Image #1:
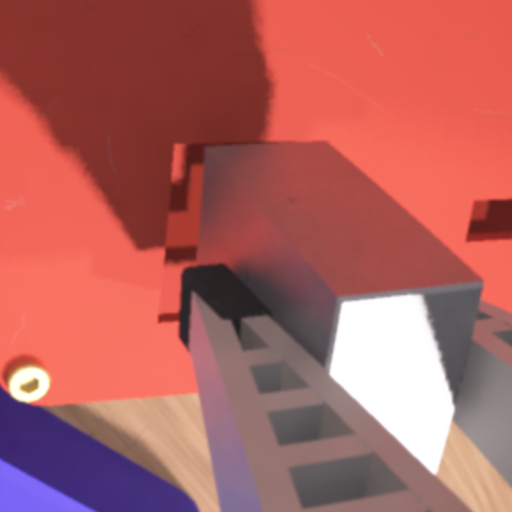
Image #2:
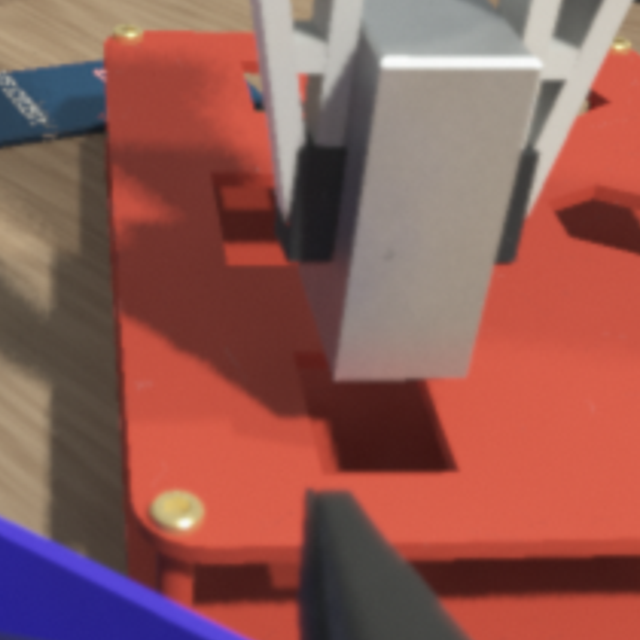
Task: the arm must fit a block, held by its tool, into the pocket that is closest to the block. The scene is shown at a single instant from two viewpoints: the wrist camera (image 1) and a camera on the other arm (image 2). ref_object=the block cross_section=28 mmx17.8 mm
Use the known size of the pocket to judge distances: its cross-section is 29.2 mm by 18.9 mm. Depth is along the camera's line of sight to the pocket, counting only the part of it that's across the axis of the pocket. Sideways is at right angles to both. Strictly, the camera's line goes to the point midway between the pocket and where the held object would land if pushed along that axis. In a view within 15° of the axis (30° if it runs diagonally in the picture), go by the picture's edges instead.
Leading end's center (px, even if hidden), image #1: (256, 237)
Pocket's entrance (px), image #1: (225, 234)
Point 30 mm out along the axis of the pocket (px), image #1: (304, 338)
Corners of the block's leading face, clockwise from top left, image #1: (207, 148), (321, 142), (298, 316), (192, 327)
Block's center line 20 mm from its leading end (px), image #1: (314, 308)
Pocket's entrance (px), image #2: (371, 409)
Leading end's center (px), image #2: (377, 323)
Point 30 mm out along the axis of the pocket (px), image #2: (406, 214)
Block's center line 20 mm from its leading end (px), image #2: (400, 188)
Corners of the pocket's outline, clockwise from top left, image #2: (292, 352), (415, 351), (460, 472), (322, 474)
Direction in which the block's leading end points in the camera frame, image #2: [-0.05, 0.72, 0.69]
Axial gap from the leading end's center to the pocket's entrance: 11.1 mm
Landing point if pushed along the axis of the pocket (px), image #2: (365, 389)
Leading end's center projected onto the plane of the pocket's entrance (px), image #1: (229, 204)

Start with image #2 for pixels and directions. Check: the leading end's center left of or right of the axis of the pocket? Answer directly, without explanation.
Left

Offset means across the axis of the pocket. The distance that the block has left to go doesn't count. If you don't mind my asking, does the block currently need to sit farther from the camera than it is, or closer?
closer

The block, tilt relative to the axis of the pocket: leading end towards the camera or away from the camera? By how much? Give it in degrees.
0°

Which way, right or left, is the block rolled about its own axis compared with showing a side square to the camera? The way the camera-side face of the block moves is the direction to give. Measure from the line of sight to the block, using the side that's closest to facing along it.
Right

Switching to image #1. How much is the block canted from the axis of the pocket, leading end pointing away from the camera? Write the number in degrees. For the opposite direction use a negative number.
0
